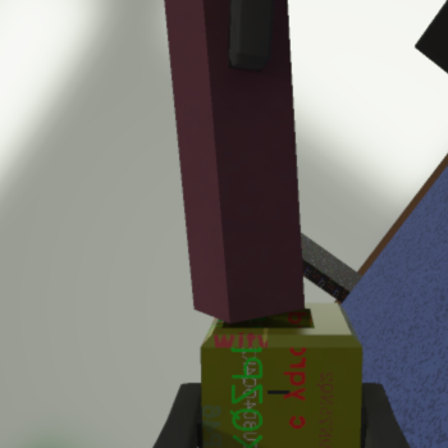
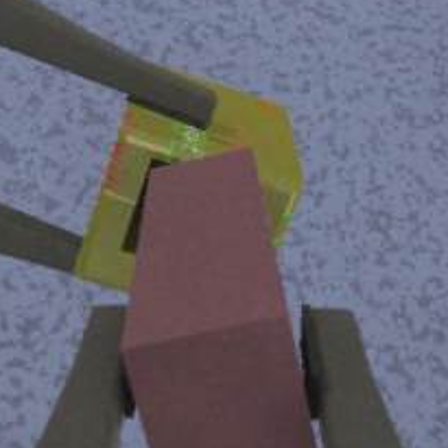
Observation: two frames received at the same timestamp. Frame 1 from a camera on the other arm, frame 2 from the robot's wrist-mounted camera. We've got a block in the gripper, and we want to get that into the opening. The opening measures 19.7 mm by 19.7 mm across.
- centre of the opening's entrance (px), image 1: [269, 317]
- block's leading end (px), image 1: [248, 309]
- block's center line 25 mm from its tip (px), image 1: [239, 200]
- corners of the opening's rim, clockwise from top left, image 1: [229, 308], [310, 308], [314, 328], [221, 328]
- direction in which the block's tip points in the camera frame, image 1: [0.06, 0.97, 0.21]
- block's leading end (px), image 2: [212, 205]
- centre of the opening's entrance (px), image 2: [185, 220]
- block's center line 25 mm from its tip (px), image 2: [215, 253]
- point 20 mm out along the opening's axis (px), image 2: [182, 265]
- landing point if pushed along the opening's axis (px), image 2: [212, 203]
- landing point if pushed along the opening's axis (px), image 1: [248, 314]

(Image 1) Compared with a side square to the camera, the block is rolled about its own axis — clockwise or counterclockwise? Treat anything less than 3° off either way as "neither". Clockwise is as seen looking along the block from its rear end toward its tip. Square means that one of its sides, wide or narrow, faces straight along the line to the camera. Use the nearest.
counterclockwise

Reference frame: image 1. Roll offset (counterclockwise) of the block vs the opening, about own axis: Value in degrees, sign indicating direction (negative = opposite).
32

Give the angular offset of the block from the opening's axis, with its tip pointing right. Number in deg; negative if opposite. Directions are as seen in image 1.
4

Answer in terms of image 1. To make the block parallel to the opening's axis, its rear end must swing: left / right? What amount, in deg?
4° right

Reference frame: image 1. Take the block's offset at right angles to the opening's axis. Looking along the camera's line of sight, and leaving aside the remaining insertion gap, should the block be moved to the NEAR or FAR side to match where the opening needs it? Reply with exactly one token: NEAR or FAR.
NEAR

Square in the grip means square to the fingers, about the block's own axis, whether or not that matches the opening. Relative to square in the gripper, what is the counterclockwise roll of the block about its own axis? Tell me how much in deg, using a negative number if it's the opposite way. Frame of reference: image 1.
13
